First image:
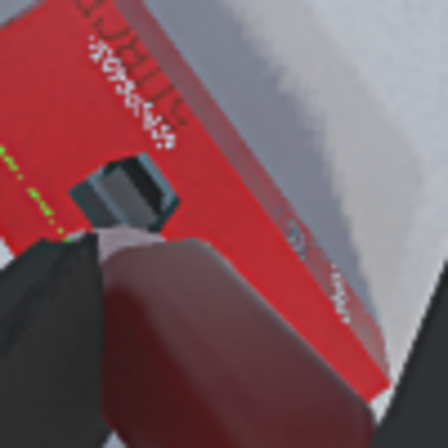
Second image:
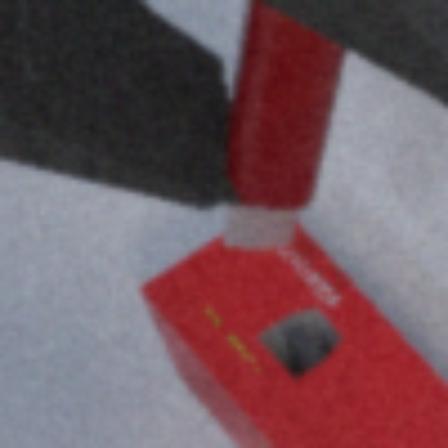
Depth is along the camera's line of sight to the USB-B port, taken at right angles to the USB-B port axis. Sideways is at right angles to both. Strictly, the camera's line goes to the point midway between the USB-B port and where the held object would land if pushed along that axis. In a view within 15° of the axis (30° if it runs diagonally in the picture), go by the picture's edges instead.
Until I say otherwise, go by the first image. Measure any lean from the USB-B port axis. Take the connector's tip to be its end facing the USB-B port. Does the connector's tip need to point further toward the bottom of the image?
Yes

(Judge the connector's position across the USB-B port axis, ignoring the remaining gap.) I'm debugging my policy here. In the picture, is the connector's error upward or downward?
Downward

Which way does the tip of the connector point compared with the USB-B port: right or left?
Left

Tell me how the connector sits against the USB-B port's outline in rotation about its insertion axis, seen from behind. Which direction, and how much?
Clockwise, 36 degrees
